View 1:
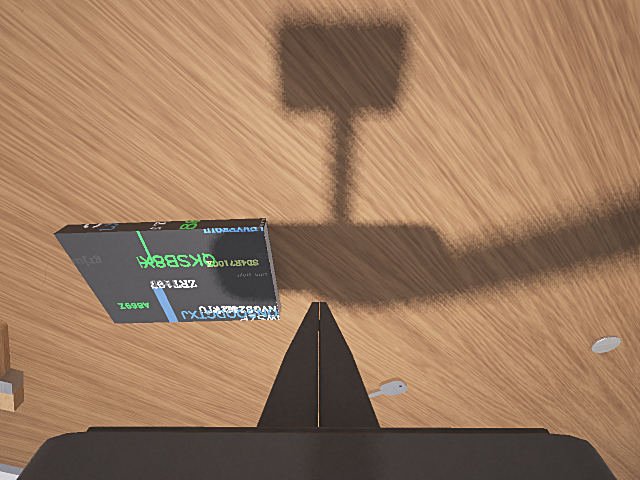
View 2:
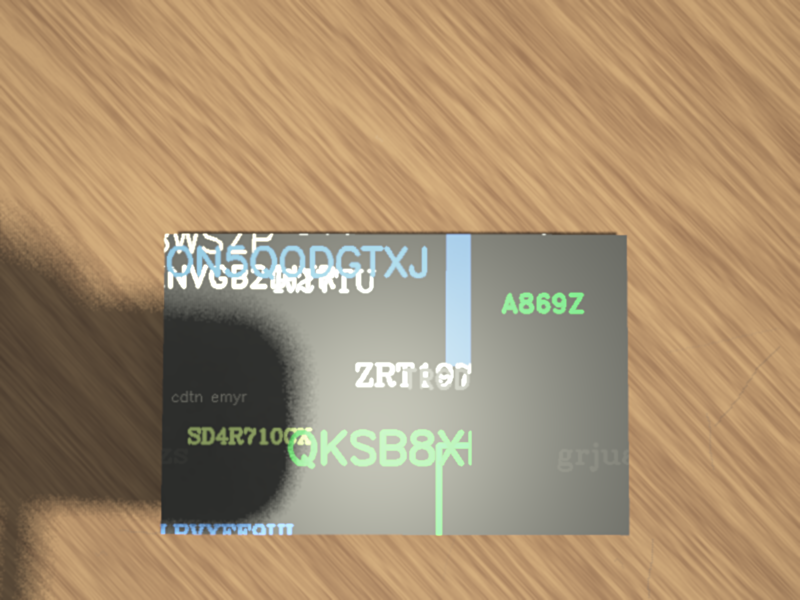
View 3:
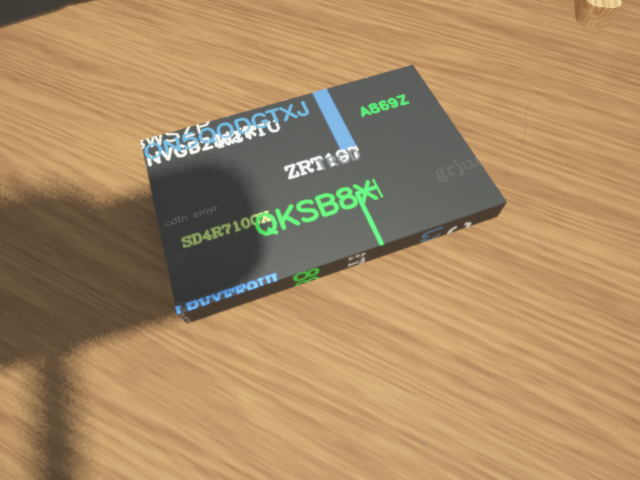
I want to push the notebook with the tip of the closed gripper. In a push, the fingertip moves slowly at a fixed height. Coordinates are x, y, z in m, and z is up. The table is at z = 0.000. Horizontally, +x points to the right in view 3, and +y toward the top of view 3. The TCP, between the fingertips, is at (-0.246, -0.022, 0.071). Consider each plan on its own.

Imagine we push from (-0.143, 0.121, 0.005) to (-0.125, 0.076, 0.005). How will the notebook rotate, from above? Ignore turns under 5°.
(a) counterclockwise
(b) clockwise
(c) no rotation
b

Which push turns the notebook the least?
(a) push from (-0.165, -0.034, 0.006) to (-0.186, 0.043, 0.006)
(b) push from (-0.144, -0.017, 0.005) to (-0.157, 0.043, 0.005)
(b)

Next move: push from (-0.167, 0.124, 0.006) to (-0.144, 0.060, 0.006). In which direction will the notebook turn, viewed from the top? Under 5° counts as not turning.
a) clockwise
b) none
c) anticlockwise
a

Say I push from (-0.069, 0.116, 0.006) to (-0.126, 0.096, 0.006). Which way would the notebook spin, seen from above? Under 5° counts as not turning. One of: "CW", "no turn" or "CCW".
CCW

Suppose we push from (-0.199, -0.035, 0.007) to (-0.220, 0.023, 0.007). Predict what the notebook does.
It slides, and turns clockwise by about 25° (seen from above).

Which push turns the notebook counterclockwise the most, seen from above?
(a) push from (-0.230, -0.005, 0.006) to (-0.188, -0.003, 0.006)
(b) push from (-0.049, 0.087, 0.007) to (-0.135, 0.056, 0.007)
(a)

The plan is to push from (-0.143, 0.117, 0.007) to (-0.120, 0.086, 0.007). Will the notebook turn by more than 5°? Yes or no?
Yes

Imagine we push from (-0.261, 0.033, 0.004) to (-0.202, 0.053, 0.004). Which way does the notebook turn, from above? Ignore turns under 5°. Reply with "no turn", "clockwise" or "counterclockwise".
clockwise

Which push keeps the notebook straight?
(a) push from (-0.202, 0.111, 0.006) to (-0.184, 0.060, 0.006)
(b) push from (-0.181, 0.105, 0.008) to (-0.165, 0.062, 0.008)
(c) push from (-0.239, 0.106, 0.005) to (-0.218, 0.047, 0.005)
(b)
